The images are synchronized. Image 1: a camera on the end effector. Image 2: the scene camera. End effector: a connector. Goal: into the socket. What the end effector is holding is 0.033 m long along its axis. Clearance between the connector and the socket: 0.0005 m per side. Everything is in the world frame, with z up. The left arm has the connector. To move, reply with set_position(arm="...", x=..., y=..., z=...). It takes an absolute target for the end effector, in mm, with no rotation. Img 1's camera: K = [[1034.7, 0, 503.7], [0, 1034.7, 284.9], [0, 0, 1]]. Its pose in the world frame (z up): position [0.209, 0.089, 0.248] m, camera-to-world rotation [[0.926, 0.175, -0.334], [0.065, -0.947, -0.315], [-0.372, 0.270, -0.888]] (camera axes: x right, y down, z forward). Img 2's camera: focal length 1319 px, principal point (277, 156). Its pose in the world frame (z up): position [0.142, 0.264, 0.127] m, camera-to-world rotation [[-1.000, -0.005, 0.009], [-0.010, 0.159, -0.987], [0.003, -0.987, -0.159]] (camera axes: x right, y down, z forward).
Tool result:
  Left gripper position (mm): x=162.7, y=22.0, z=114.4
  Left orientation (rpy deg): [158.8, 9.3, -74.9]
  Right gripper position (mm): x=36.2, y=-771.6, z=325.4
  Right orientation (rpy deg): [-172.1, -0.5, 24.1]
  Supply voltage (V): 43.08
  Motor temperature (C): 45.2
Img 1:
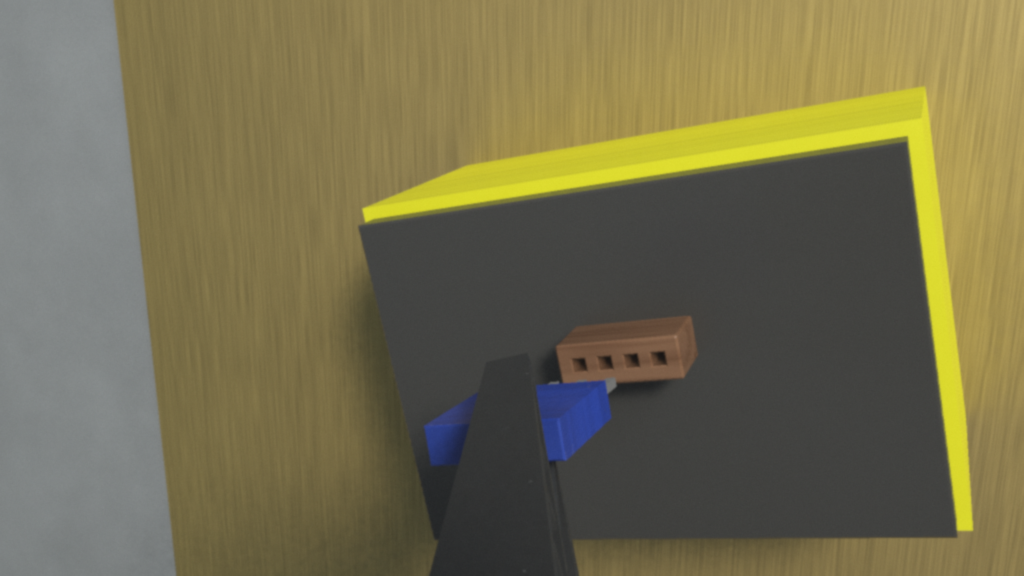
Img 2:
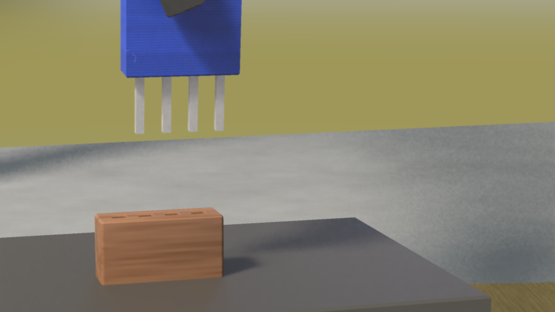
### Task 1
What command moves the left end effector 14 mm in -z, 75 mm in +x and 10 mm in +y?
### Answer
set_position(arm="left", x=237.7, y=32.0, z=100.4)

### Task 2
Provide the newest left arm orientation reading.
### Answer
[158.8, 9.3, -74.9]

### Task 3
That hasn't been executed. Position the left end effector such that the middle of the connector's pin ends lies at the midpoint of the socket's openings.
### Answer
set_position(arm="left", x=166.8, y=21.2, z=98.3)
